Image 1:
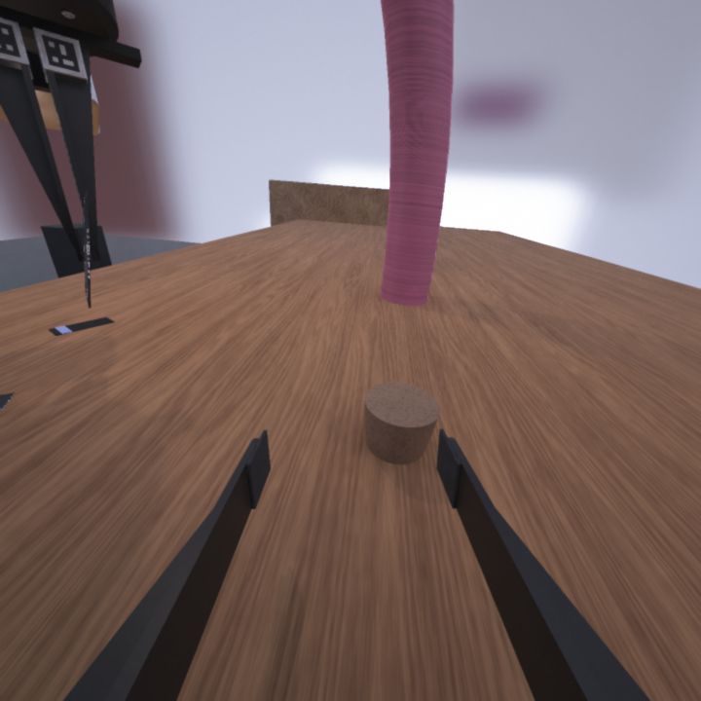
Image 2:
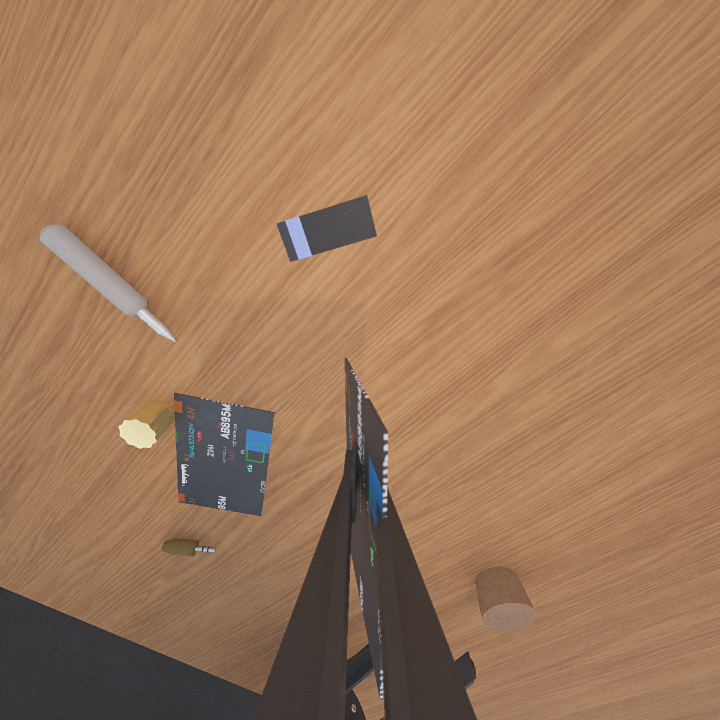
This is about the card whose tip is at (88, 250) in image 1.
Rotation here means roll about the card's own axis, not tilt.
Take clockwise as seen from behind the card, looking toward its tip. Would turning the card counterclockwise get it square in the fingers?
no
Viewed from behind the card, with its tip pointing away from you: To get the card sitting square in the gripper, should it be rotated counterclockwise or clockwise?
clockwise
